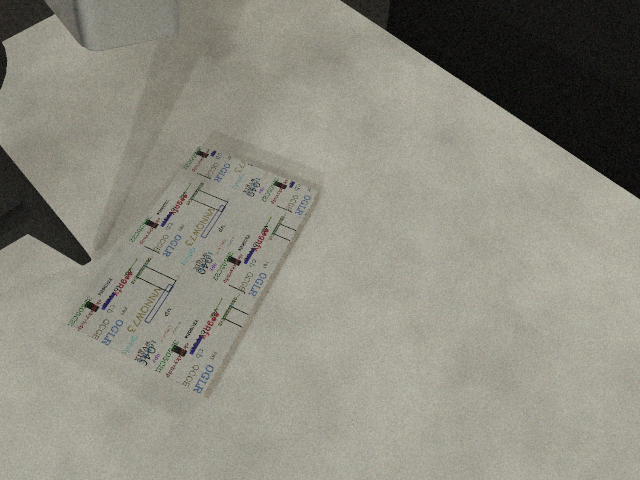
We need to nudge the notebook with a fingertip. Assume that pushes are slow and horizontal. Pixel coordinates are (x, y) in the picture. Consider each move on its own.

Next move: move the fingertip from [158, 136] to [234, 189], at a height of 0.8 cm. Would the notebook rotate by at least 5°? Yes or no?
Yes

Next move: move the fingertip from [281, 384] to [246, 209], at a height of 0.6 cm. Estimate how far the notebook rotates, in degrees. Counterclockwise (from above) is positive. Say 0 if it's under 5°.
25

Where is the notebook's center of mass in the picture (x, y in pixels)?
[203, 257]

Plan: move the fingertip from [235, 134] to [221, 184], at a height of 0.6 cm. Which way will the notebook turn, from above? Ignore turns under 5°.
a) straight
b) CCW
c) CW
a

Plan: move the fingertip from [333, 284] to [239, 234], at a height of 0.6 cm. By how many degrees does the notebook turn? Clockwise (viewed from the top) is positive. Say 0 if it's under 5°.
-18

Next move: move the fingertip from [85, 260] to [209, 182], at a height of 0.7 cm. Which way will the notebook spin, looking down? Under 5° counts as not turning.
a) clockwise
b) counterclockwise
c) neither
a

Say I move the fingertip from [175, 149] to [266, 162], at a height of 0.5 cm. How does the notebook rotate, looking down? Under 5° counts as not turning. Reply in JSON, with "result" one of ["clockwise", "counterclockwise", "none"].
{"result": "clockwise"}

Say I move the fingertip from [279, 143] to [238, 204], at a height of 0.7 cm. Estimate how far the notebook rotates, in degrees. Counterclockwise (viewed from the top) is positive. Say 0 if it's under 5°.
0

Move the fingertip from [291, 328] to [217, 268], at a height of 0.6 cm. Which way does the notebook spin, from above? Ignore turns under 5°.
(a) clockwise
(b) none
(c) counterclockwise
b

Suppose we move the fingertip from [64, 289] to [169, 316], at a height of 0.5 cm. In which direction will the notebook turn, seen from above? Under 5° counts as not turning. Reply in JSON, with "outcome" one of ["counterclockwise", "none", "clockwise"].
{"outcome": "counterclockwise"}
